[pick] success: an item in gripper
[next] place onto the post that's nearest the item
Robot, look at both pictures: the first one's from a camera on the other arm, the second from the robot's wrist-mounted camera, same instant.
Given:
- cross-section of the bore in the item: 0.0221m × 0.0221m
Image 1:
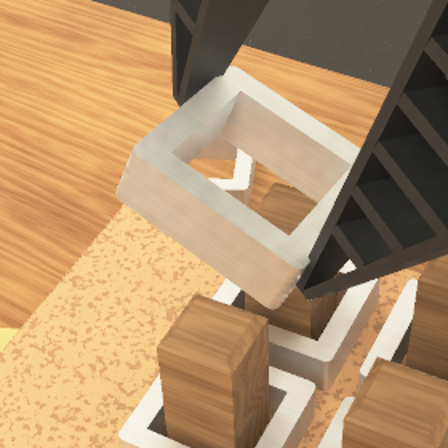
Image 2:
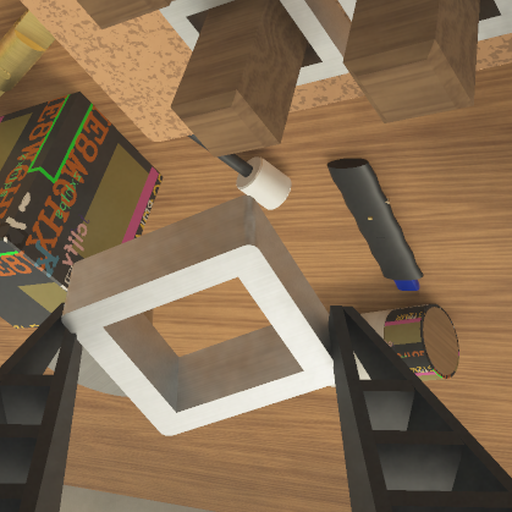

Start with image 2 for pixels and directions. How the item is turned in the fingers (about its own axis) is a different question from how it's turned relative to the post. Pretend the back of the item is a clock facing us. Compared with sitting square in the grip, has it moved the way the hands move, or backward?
It has moved backward, 28.2°.
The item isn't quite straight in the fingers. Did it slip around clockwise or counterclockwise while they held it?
It slipped around counterclockwise, 28.2 degrees.
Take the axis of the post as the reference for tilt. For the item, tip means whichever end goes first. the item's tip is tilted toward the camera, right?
no
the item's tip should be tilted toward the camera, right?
yes
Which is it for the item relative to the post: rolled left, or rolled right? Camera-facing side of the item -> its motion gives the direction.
Right
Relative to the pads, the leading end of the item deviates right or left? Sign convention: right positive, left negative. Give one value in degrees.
0.0
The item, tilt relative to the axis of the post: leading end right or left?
Left
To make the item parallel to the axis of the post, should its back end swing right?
No
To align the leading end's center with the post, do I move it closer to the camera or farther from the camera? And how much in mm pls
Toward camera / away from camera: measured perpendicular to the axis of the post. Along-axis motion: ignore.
4.4 mm farther
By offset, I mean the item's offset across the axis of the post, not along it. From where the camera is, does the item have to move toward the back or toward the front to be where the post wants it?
back
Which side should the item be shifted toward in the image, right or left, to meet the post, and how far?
Left, 5.8 mm
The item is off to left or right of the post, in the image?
Right
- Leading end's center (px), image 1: [239, 202]
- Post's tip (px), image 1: [212, 326]
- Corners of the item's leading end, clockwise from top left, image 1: [111, 195], [211, 108], [359, 209], [273, 314]
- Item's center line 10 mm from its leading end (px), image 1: [262, 161]
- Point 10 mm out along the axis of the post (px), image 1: [209, 290]
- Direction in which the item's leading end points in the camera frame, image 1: [-0.22, 0.61, 0.76]
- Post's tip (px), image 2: [222, 133]
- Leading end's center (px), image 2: [205, 294]
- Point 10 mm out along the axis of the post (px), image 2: [208, 174]
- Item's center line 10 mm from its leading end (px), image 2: [205, 345]
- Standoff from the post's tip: 35.1 mm
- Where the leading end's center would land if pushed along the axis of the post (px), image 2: [255, 129]
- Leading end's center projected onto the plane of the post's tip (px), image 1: [243, 341]
